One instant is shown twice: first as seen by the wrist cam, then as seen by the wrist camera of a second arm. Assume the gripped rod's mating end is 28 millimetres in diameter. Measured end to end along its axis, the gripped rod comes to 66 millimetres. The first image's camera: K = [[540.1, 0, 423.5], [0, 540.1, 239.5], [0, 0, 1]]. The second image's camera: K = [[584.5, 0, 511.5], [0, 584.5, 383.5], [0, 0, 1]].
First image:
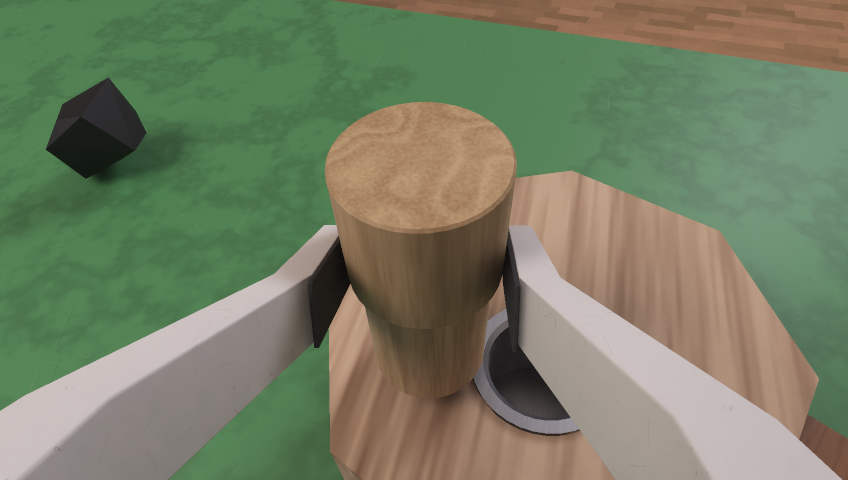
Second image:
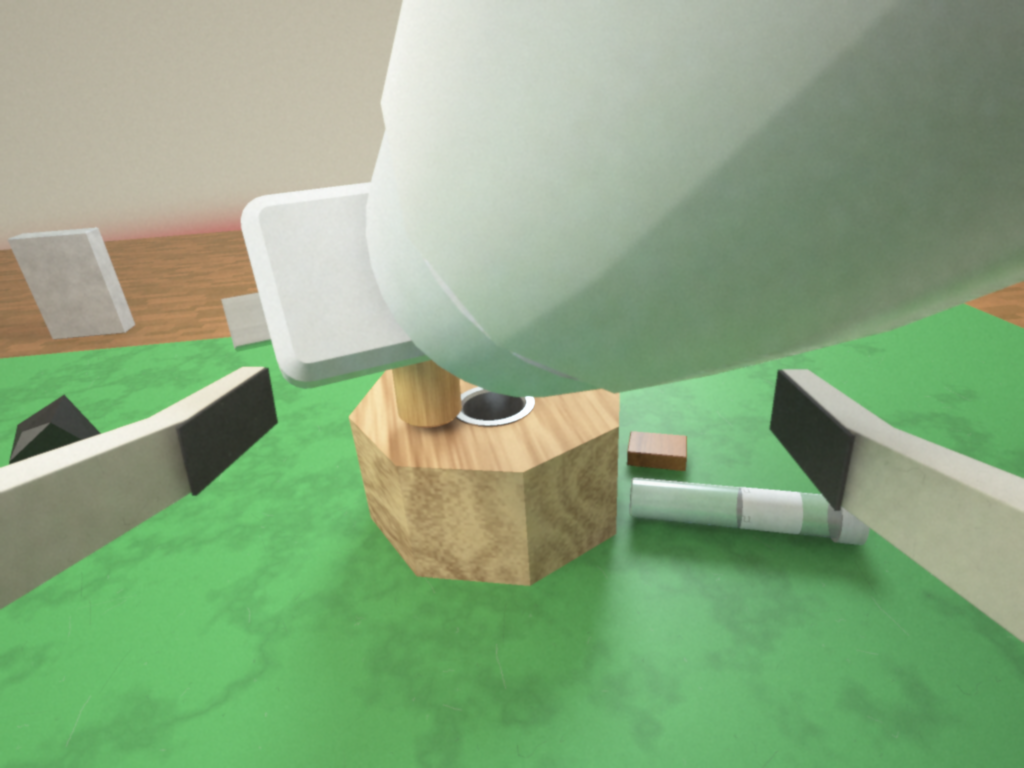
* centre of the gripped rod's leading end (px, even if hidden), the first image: (429, 350)
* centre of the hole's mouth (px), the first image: (543, 362)
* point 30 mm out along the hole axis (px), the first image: (558, 294)
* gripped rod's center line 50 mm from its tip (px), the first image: (423, 223)
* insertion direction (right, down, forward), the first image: [0.06, 0.66, 0.75]
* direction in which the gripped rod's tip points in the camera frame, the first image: [0.03, 0.64, 0.77]
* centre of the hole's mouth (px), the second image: (493, 403)
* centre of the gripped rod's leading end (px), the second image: (430, 412)
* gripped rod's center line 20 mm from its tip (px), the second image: (426, 372)
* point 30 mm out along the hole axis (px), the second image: (487, 343)
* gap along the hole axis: 3.3 mm
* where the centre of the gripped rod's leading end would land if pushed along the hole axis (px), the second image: (431, 419)
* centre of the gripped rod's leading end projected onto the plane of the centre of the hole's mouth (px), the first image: (430, 356)
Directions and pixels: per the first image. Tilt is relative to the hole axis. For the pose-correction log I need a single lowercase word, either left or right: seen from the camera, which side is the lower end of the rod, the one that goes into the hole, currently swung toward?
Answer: left
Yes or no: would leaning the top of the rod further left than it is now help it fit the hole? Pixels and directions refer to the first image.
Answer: yes
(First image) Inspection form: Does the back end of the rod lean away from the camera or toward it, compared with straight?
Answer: The back end leans 2° toward the camera.
